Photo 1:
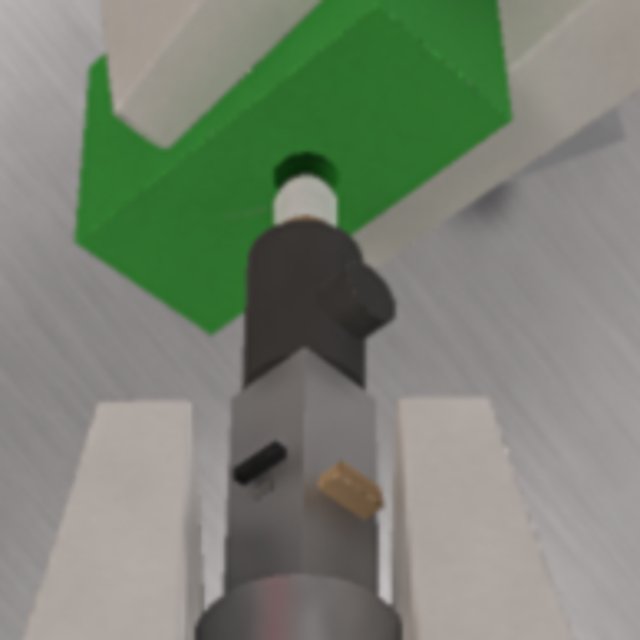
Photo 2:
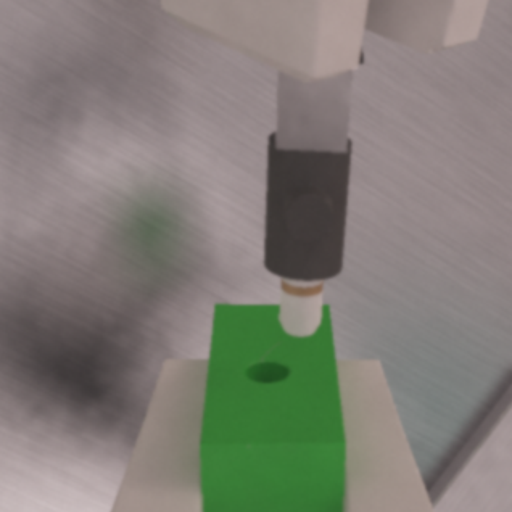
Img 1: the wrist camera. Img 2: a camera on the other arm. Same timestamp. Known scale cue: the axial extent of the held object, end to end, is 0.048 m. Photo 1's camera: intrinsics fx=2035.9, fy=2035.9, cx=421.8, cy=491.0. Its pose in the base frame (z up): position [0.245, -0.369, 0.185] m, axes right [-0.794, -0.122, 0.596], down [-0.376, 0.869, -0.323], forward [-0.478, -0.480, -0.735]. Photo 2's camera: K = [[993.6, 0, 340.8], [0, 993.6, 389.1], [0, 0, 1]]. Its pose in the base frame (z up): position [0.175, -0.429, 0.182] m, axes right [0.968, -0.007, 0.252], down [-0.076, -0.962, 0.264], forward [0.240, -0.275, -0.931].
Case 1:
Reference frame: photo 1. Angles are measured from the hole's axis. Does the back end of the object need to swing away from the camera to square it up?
Yes
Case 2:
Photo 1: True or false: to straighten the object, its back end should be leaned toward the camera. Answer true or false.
false
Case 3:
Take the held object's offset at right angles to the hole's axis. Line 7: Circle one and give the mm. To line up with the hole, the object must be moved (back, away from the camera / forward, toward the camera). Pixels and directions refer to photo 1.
Back, away from the camera, 4.4 mm
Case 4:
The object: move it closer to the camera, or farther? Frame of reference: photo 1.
Farther
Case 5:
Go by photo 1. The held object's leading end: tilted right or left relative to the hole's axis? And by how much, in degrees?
right, 1°
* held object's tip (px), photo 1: x=306, y=194
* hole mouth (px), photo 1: x=306, y=179
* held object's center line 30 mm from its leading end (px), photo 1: x=302, y=541
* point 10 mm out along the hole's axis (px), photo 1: x=308, y=279
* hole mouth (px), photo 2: x=267, y=371
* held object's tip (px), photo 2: x=299, y=329
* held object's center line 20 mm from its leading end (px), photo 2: x=311, y=126
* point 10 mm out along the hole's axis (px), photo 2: x=267, y=282
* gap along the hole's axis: 6.4 mm
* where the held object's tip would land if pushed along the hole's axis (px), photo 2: x=298, y=385
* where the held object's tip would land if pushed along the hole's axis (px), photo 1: x=304, y=130
